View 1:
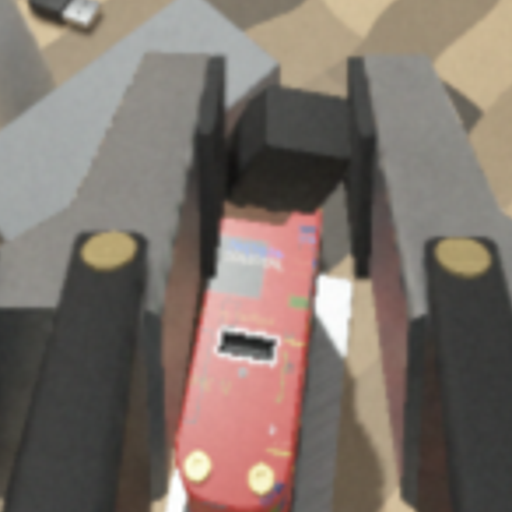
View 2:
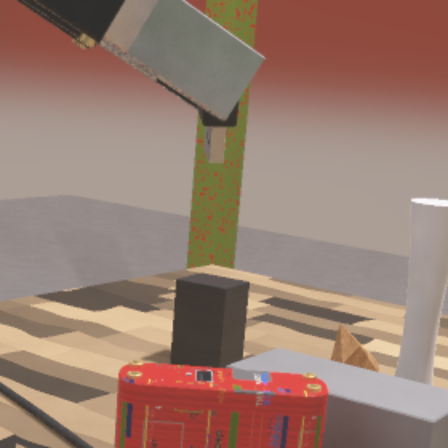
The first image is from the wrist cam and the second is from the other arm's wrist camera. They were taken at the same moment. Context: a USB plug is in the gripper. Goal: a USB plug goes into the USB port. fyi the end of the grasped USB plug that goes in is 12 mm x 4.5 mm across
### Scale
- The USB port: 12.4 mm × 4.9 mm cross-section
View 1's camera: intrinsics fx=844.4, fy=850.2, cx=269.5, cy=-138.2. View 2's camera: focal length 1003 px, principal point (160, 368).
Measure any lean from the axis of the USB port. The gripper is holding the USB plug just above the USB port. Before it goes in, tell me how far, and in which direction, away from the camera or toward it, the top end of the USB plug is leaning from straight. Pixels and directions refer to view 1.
5 degrees, toward the camera
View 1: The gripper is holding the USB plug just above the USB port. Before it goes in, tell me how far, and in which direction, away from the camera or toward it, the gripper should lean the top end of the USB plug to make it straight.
5 degrees, away from the camera
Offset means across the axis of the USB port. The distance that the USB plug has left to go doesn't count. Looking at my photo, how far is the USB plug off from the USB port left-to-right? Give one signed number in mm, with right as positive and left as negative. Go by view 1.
+2 mm
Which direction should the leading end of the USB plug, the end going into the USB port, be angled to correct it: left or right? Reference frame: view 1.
right
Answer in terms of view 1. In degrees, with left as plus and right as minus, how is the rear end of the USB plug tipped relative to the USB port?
-17°
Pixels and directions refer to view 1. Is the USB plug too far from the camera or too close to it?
Too close to the camera, by 3 mm.
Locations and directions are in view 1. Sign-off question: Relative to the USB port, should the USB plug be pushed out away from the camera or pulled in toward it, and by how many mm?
Out away from the camera, 3 mm
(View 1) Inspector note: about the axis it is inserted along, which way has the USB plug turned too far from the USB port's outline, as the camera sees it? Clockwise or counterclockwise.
counterclockwise
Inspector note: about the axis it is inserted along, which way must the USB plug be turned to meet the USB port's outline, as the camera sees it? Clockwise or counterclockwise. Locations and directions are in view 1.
clockwise
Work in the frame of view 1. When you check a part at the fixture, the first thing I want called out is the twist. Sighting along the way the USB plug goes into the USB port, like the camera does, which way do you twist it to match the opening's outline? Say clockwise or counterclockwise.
clockwise
